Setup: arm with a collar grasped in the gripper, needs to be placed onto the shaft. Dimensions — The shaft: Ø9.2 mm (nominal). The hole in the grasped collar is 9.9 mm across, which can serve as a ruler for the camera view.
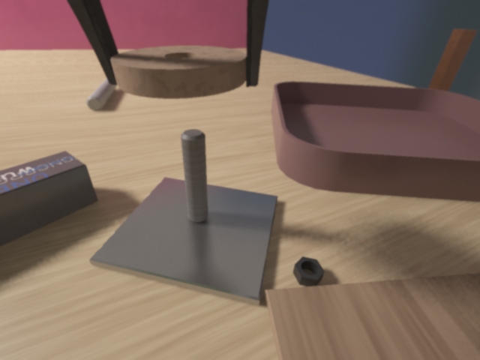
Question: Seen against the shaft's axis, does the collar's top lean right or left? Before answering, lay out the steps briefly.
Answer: Bottom at (184, 79)
10 mm back along its center line: (180, 44)
If it were straight, that would be at (181, 44)
The difference has a component of 1.4 px left
At about 3.43 px/mm, that's 1.4 / 3.43 = 0.4 mm
Its top leans asin(0.4 / 10) = 2° that way, so its bottom points right
Answer: left

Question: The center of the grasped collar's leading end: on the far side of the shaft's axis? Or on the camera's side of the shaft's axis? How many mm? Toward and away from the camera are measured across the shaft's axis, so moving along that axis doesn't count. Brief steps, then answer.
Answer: Bottom at (184, 79), shaft at (192, 132)
Gap along the axis ≈ 19.6 mm
Pushed straight on, it lands at (188, 136)
Its miss has a component of 4.2 px towards the camera
Scale that way ≈ 1.07 px/mm
Offset = 4.2 / 1.07 = 3.9 mm
Answer: camera's side, 3.9 mm

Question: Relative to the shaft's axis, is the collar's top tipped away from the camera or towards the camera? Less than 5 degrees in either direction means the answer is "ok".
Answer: ok

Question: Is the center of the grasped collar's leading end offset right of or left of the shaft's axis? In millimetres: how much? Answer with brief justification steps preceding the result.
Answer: Bottom at (184, 79), shaft at (192, 132)
Gap along the axis ≈ 19.6 mm
Pushed straight on, it lands at (188, 136)
Its miss has a component of 4.5 px left
Scale that way ≈ 2.75 px/mm
Offset = 4.5 / 2.75 = 1.6 mm
Answer: left, 1.6 mm

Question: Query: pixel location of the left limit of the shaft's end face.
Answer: (183, 132)

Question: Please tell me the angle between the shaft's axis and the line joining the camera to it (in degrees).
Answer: 68 degrees

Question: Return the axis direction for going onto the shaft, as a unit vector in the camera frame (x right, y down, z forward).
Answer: [-0.04, 0.84, 0.55]

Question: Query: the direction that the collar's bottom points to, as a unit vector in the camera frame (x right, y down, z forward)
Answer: [-0.01, 0.82, 0.58]

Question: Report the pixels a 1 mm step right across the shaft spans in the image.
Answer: 2.7

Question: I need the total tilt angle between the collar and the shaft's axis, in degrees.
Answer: 3 degrees
